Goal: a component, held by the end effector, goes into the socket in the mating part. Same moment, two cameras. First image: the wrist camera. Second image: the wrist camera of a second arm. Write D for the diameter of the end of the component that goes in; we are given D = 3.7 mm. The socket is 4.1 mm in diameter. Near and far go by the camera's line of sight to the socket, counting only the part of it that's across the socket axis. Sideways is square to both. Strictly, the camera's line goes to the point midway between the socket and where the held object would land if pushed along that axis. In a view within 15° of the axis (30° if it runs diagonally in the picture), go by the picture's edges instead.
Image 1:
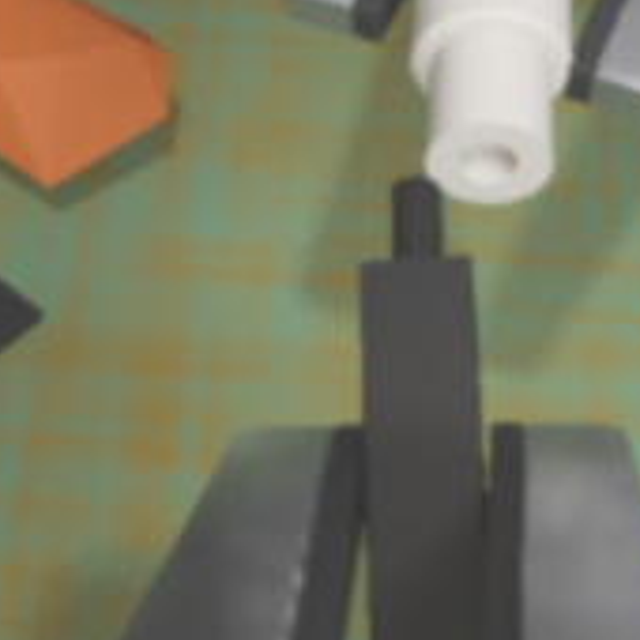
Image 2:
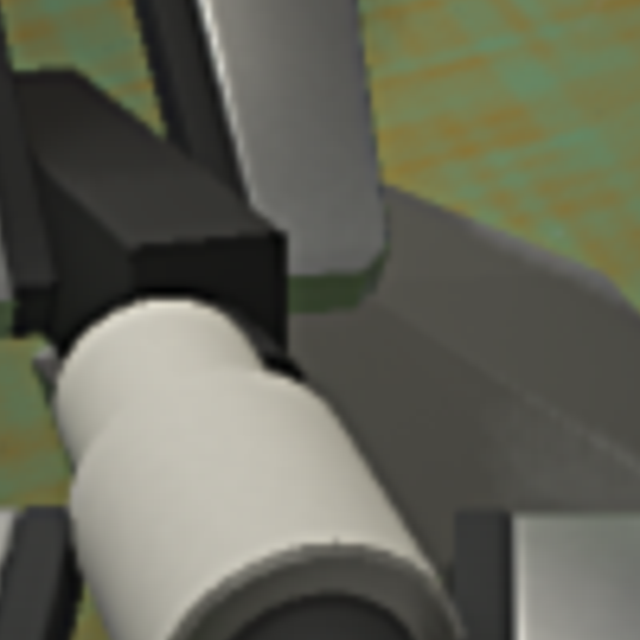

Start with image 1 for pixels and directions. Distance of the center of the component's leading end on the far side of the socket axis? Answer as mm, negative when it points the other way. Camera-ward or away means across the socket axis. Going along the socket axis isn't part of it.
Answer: 1.4
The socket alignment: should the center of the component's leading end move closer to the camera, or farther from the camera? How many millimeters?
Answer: Closer, 1.4 mm
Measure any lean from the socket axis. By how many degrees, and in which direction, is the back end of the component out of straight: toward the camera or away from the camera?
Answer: 8°, away from the camera
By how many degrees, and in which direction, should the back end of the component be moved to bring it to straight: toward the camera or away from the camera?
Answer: 8°, toward the camera
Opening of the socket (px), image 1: (489, 164)
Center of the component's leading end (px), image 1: (416, 188)
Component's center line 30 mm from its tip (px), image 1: (431, 587)
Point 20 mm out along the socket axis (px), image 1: (485, 400)
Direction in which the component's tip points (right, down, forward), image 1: [-0.06, -0.92, 0.38]
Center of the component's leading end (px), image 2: (267, 392)
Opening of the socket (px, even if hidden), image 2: (158, 395)
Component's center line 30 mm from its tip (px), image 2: (85, 220)
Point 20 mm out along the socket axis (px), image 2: (63, 211)
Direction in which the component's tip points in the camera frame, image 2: [0.39, 0.32, -0.87]
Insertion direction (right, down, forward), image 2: [0.33, 0.46, -0.82]
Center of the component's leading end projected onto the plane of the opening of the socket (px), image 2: (274, 406)
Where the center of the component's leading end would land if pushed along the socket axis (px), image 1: (416, 174)
